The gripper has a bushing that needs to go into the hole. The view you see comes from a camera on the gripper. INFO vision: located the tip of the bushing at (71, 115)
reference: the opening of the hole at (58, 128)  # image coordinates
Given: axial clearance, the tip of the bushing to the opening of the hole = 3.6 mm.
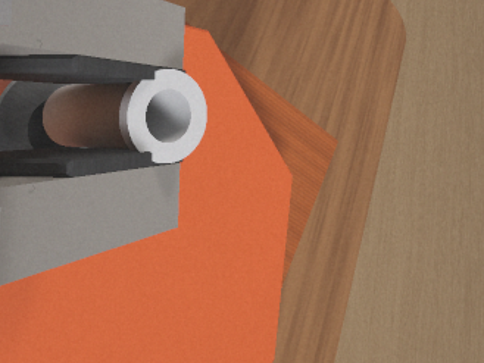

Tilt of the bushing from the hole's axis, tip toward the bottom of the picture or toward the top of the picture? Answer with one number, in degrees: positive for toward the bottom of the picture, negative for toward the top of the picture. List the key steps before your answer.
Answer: Tip at (71, 115)
20 mm back along its center line: (143, 115)
If it were straight, that would be at (143, 115)
The difference has a component of 0.0 px toward the bottom of the picture
At about 6.84 px/mm, that's 0.0 / 6.84 = 0.0 mm
Its back end leans asin(0.0 / 20) = 0° that way
So: 0
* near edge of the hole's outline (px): (27, 128)
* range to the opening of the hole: 15.1 cm
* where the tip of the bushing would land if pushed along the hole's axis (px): (60, 115)
